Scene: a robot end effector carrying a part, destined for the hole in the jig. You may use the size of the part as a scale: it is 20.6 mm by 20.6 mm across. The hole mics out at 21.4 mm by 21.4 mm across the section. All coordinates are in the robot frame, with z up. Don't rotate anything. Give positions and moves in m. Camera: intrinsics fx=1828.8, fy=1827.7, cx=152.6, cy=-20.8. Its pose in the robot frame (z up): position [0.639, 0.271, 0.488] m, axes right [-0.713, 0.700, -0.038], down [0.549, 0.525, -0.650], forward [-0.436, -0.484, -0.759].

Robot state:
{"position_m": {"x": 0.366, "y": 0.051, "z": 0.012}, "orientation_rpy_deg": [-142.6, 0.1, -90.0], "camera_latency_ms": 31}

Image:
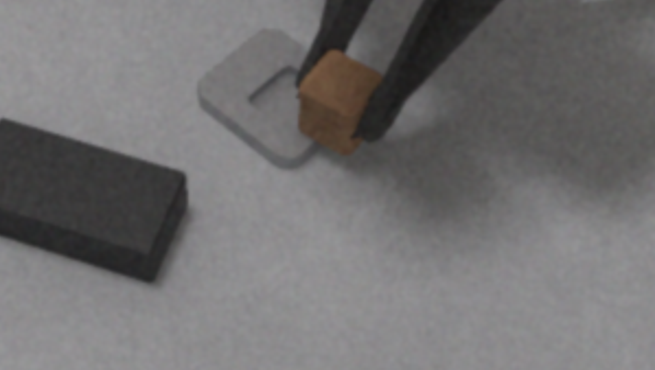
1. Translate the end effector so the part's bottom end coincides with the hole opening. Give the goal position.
{"x": 0.369, "y": 0.033, "z": 0.012}
